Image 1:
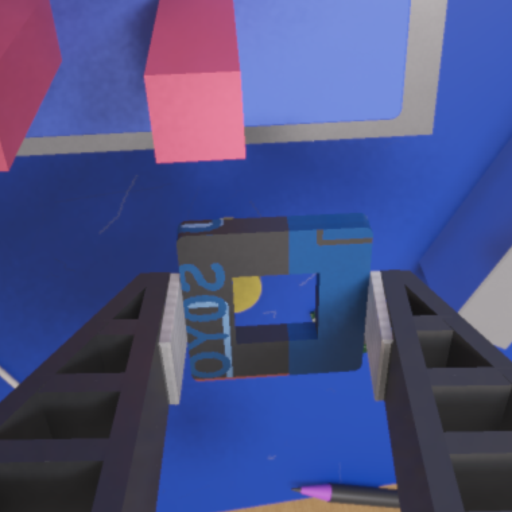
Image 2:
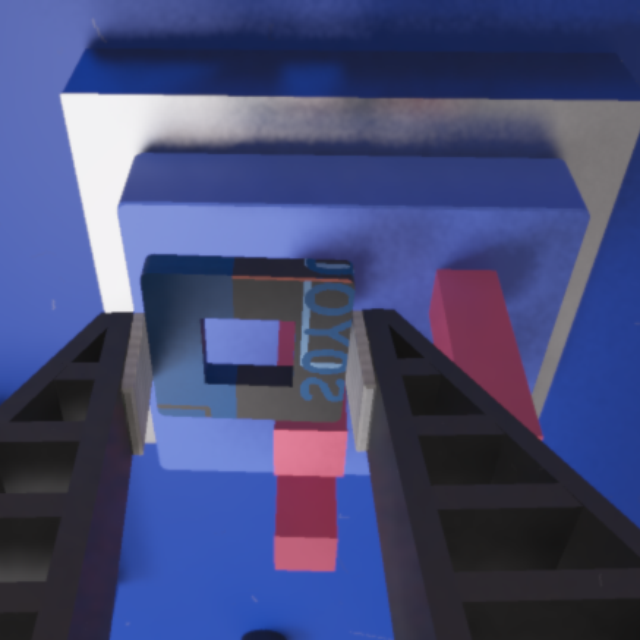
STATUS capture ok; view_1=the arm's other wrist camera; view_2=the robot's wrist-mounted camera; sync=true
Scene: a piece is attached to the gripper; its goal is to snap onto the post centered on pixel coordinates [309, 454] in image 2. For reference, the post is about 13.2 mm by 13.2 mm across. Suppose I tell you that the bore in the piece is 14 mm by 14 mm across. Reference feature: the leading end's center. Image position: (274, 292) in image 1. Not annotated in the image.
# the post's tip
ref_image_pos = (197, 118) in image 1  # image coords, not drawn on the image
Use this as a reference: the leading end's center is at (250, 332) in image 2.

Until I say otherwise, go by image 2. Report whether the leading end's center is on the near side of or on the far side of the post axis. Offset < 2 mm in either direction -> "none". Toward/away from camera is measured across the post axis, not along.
Near side
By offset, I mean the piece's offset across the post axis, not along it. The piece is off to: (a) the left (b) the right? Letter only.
a
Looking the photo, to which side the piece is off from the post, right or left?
Left
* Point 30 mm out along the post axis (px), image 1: (193, 228)
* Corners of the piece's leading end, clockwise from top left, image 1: (176, 220), (368, 211), (357, 353), (192, 363)
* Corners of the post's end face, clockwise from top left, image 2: (273, 430), (347, 431), (343, 476), (274, 474)
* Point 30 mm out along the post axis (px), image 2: (309, 606)
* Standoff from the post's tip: 0.11 cm
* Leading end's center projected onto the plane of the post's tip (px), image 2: (250, 327)
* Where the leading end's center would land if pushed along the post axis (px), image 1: (274, 288)
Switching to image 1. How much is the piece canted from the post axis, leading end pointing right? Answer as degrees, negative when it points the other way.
-0.1
